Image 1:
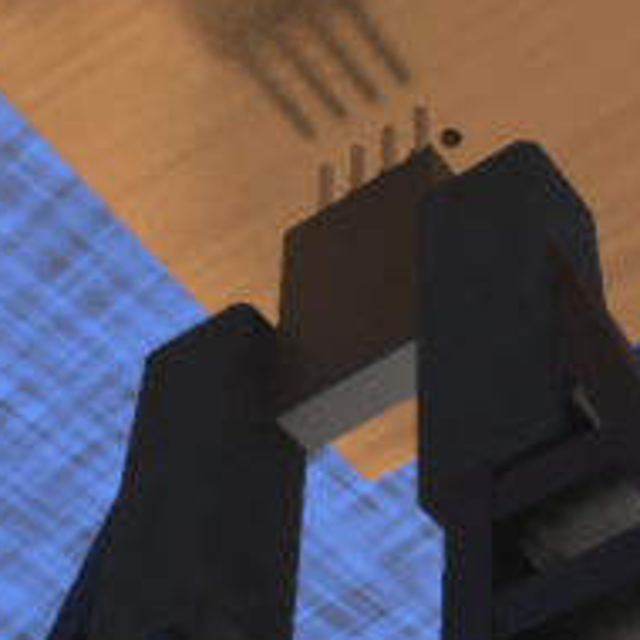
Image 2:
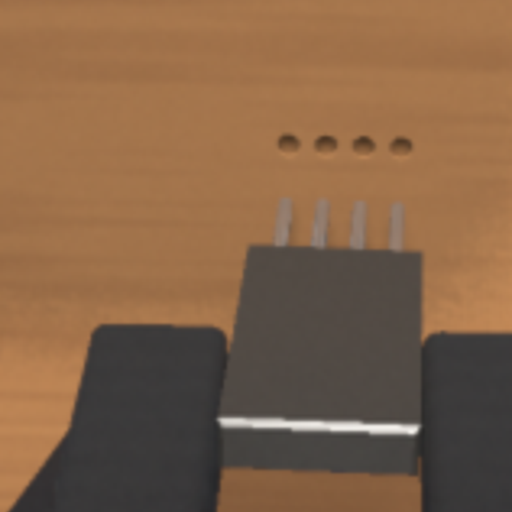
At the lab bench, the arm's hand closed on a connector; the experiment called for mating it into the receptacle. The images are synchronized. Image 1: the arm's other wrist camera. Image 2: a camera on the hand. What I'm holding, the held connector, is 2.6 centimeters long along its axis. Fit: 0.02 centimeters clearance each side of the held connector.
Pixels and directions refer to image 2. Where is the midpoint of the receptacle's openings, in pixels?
[344, 147]
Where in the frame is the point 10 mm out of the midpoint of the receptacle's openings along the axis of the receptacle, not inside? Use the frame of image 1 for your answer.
[401, 251]
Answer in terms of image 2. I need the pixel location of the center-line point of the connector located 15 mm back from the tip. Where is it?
[329, 335]
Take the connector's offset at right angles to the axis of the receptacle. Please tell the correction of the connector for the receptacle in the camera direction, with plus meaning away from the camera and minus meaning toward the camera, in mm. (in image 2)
-3.6 mm
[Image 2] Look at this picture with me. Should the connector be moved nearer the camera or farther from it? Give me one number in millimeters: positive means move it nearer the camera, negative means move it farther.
+3.6 mm
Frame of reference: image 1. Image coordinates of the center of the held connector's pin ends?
[373, 140]
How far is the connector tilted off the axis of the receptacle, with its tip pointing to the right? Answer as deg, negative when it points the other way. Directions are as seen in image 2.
+2
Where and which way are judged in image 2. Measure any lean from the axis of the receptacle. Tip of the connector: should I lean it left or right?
Left.
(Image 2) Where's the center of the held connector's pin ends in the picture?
[341, 205]
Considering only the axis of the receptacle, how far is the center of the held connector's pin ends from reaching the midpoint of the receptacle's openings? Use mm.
1.7 mm
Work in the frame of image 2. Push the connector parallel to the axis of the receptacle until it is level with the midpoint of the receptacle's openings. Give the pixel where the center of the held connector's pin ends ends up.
[342, 192]
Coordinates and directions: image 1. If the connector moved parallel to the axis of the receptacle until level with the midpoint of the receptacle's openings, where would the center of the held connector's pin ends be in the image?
[373, 127]
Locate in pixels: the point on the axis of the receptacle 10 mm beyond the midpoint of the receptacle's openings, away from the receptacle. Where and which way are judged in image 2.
[341, 226]
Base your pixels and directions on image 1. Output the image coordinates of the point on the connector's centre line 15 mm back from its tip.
[373, 273]
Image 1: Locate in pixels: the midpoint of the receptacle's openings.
[403, 165]
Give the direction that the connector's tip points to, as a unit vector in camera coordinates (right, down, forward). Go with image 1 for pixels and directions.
[-0.03, -0.49, 0.87]
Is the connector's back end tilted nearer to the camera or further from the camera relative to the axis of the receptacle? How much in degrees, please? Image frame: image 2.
0 deg
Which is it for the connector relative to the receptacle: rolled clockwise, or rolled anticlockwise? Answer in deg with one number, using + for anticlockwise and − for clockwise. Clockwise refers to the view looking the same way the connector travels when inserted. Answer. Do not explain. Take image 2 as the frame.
0
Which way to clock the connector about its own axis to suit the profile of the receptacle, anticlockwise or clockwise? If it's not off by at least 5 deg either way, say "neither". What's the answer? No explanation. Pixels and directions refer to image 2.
neither
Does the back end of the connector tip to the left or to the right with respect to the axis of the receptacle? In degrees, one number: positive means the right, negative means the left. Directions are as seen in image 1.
+1
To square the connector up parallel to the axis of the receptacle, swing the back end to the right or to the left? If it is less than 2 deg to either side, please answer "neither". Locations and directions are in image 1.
neither
